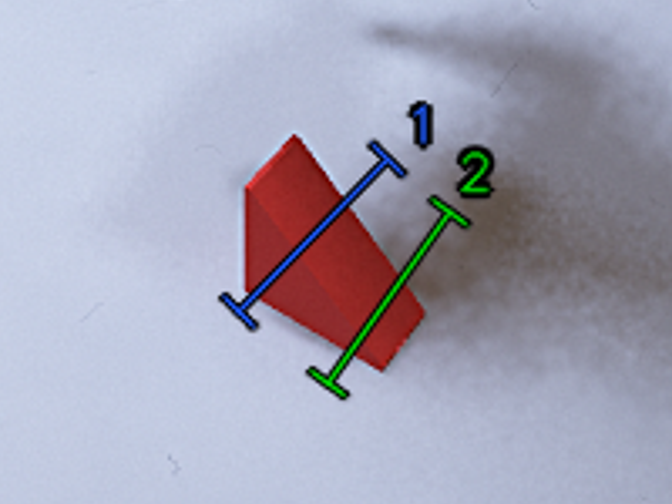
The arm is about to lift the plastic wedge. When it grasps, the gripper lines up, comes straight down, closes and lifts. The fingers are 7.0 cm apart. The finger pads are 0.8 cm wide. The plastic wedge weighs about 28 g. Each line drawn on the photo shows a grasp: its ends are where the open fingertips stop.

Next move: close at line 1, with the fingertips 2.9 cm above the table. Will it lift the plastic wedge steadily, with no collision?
Yes
